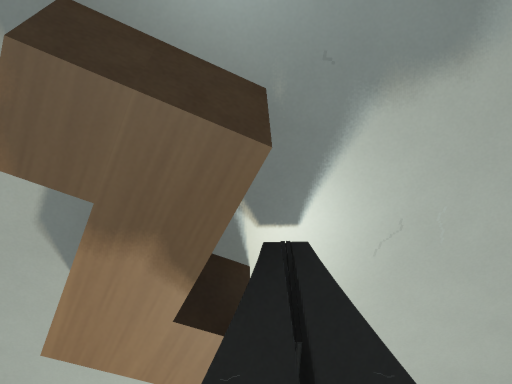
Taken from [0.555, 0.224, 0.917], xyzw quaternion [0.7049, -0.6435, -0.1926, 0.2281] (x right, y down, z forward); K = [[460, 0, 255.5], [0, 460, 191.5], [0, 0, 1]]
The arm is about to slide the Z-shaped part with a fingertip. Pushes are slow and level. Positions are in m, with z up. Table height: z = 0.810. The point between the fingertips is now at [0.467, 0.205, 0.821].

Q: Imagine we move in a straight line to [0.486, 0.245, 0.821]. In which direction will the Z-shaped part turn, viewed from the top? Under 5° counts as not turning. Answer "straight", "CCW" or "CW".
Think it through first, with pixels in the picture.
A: The push goes from [284, 257] to [139, 191].
In the picture, it goes mostly left.
The center of mass is at [148, 227]. Projected to the push's height, it's at [150, 219].
The push's line passes above the center of mass.
Pushing left, above the center of mass, turns it counterclockwise.
Answer: CCW
